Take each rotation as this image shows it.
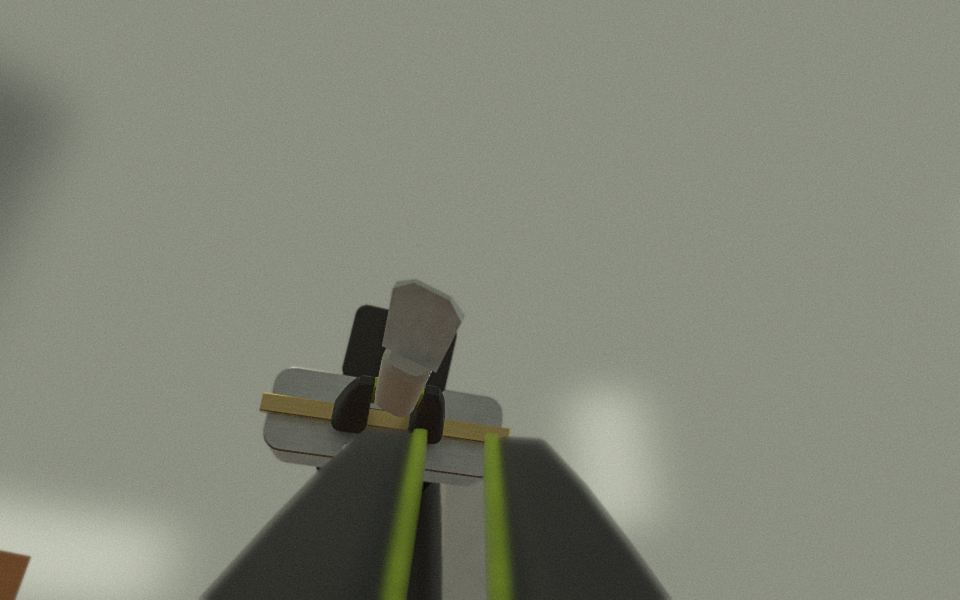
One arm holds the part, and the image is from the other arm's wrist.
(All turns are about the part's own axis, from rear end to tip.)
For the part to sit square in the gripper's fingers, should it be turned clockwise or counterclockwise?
counterclockwise
